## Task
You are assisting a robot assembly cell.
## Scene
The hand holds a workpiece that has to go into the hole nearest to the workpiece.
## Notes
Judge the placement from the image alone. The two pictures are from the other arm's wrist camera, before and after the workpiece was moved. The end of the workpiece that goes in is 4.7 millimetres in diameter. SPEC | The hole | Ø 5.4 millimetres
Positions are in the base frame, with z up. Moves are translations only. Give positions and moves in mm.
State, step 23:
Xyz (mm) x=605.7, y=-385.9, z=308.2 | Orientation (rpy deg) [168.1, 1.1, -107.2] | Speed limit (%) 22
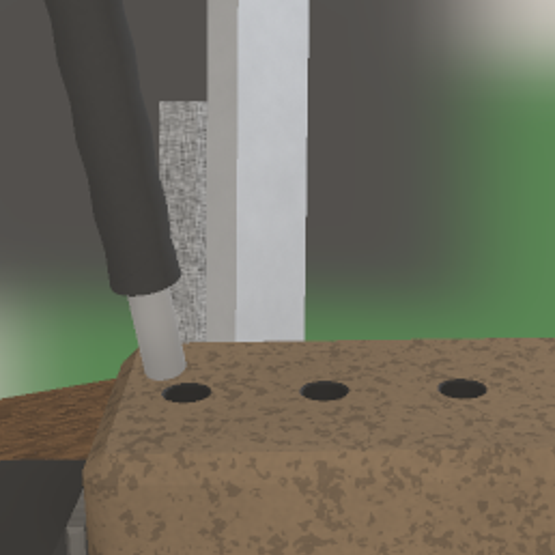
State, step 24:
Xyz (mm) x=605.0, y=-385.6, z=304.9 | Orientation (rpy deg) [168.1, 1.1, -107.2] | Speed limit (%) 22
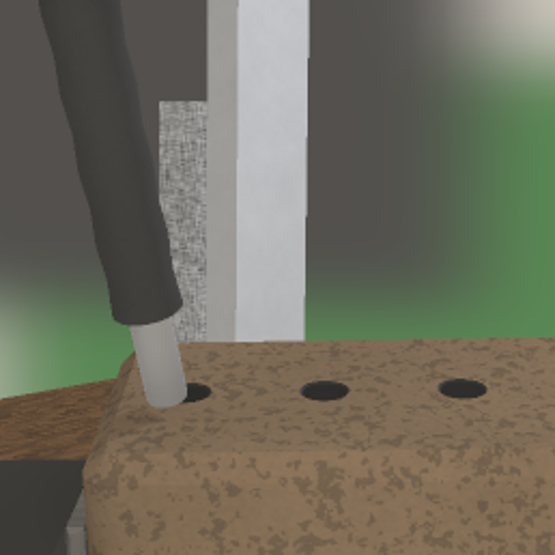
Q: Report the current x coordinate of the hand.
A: 605.0
